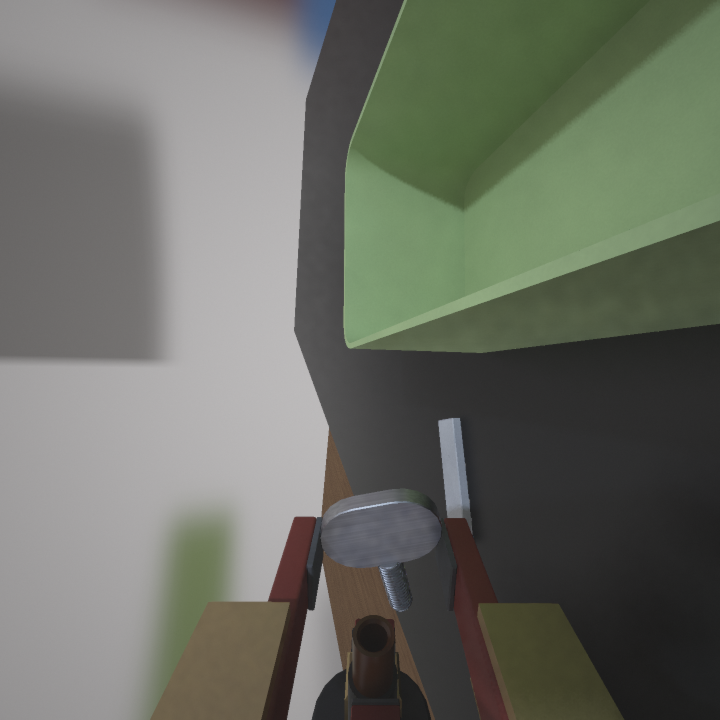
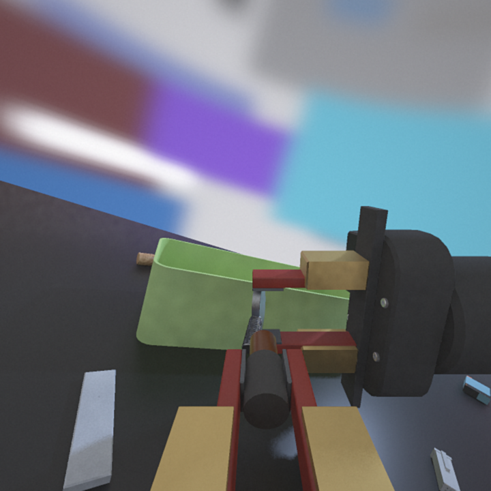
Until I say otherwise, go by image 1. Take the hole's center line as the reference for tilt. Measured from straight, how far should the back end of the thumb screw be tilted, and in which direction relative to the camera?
12°, away from the camera
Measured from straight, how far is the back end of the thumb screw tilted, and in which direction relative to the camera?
12°, toward the camera
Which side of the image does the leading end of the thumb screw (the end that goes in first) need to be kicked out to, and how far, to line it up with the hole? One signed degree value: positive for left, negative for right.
12°
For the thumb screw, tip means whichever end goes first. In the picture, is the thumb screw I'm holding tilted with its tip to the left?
No
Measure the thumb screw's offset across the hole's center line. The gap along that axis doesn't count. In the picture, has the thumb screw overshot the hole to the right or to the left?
It has overshot to the right.
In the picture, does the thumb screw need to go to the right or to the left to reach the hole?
It needs to go to the left.
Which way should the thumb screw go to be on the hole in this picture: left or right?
left
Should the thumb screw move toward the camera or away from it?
toward
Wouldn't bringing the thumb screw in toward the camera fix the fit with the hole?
Yes
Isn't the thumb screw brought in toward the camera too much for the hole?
No
